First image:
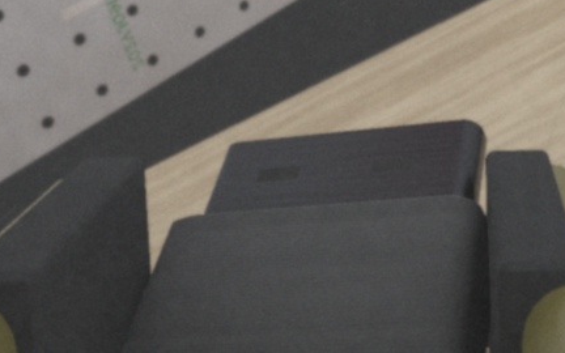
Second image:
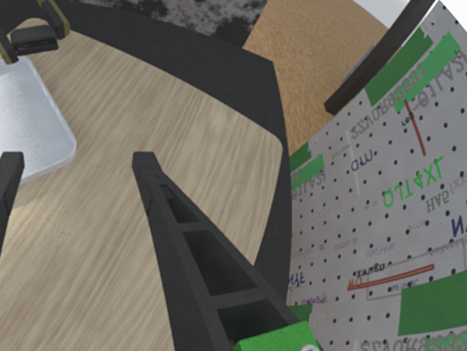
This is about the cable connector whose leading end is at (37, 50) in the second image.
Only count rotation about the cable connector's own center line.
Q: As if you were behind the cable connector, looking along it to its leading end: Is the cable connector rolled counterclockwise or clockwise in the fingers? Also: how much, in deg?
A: counterclockwise, 15.7°
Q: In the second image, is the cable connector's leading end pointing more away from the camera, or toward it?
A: toward
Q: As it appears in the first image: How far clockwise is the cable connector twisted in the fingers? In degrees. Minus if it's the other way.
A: -15.7
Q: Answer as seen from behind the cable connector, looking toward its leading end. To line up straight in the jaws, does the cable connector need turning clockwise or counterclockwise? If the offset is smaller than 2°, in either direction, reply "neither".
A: clockwise
